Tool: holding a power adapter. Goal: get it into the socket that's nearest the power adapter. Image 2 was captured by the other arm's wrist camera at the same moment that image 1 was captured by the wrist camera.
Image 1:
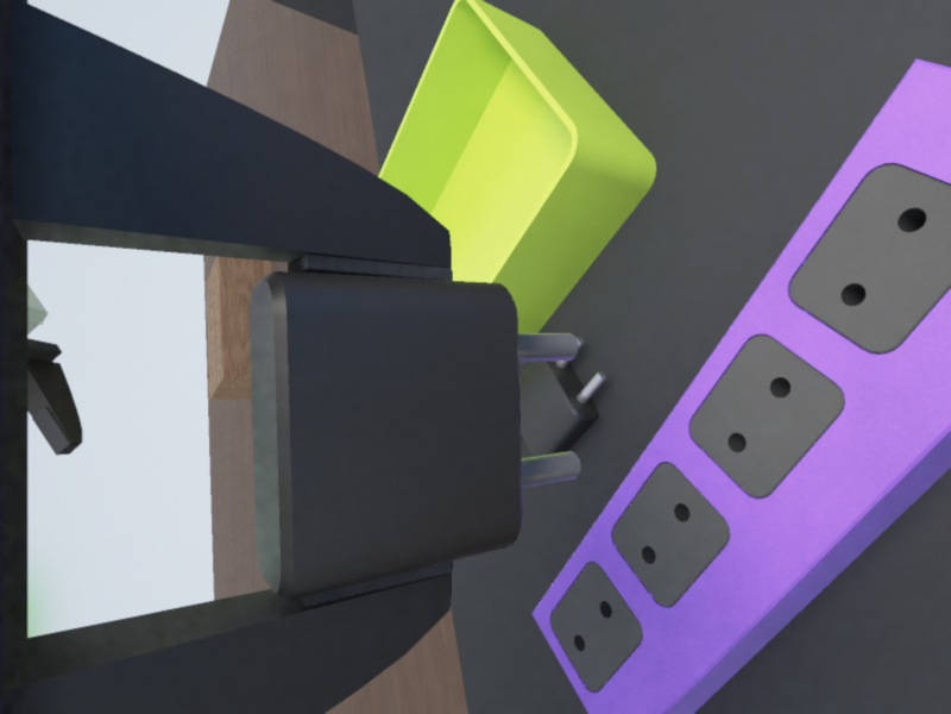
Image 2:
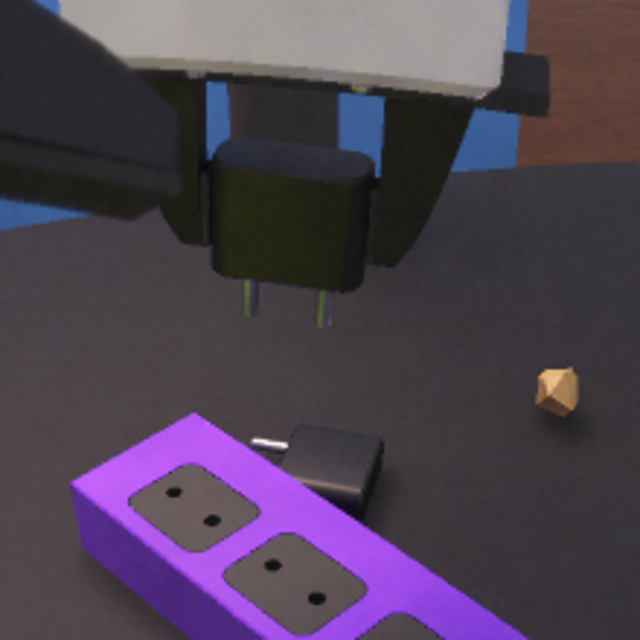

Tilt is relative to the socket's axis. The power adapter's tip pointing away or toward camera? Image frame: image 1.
toward

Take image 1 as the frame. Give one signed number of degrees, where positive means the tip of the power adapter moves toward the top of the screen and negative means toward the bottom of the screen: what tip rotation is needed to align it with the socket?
-4

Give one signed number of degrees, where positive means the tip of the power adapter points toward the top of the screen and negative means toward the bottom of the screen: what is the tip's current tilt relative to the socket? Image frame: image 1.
4

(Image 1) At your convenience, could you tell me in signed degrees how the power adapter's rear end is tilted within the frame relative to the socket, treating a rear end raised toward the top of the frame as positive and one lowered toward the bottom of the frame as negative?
-4°

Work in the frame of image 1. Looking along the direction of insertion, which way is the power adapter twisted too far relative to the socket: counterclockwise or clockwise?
counterclockwise

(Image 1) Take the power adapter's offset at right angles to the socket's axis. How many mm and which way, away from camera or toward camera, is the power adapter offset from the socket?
14 mm toward the camera.

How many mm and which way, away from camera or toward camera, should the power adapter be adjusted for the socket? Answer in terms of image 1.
14 mm away from the camera.

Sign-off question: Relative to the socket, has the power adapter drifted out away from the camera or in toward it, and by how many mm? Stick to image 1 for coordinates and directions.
In toward the camera, 14 mm

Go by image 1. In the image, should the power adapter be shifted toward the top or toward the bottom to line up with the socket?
Toward the bottom
